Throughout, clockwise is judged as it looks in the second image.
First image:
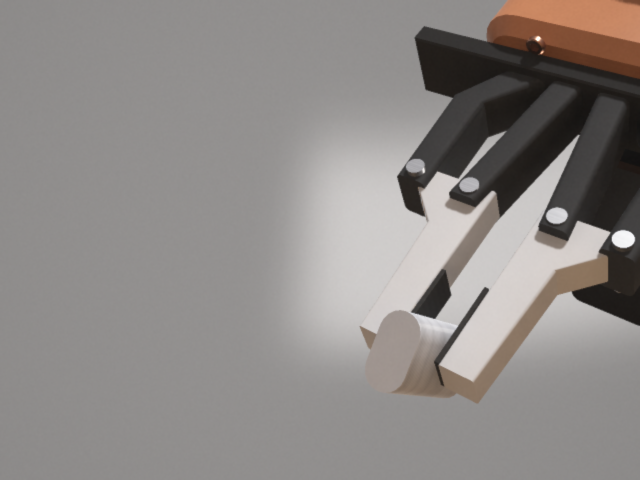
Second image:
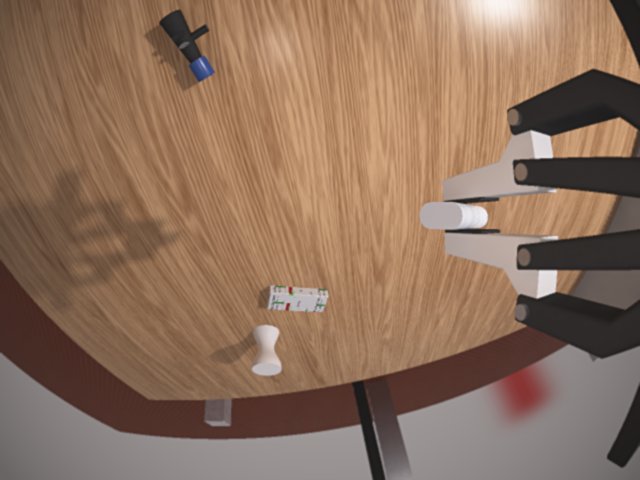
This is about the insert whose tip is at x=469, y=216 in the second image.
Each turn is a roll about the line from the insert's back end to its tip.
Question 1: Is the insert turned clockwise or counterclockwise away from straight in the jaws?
Clockwise

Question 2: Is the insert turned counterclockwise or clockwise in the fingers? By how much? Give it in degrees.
2 degrees clockwise

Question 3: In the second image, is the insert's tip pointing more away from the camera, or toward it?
Away
